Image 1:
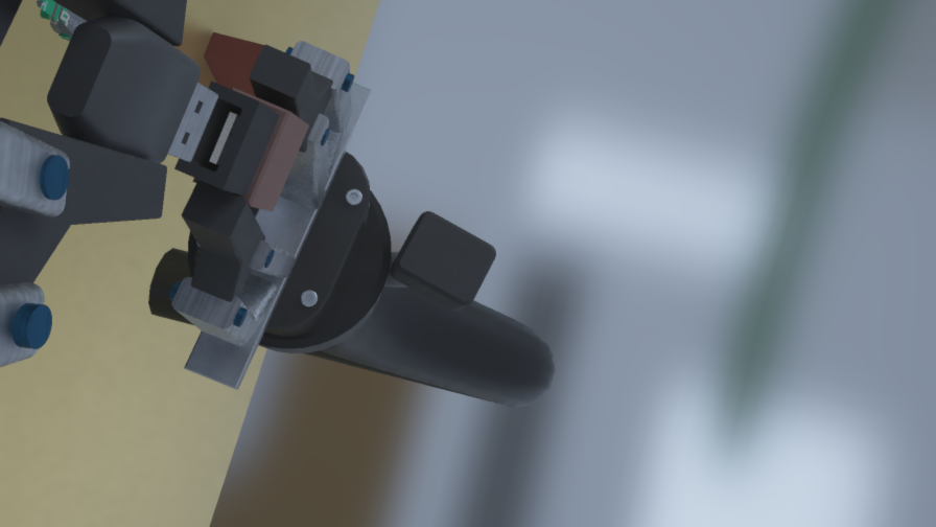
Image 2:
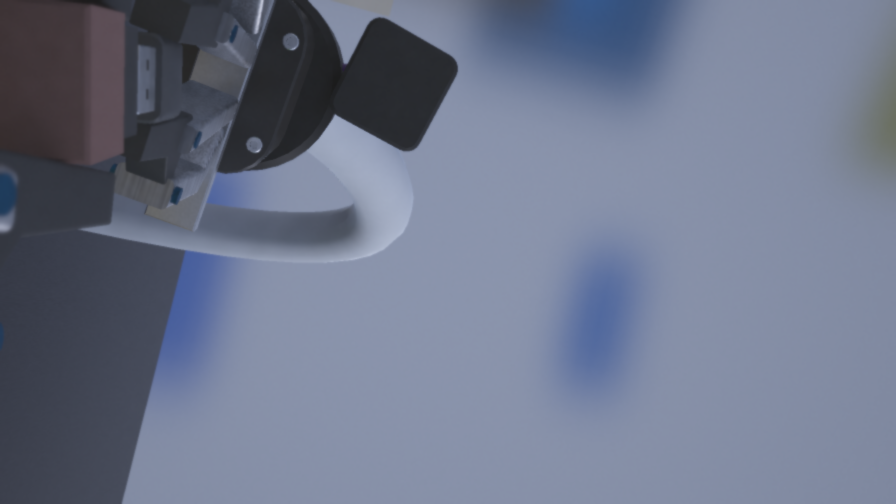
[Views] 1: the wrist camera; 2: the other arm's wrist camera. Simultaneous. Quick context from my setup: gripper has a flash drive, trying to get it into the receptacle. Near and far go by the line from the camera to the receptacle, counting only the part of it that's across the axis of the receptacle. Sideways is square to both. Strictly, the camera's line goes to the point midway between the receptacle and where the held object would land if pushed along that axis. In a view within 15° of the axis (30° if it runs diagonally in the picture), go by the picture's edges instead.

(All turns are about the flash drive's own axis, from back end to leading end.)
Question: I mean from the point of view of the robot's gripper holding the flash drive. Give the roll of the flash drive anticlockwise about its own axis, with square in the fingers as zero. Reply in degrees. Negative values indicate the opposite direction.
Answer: -16
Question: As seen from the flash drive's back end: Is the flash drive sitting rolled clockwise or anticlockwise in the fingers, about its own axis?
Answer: clockwise
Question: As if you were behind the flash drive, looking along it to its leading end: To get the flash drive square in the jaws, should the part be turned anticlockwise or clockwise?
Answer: anticlockwise
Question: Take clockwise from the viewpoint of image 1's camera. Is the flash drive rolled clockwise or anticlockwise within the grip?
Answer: clockwise
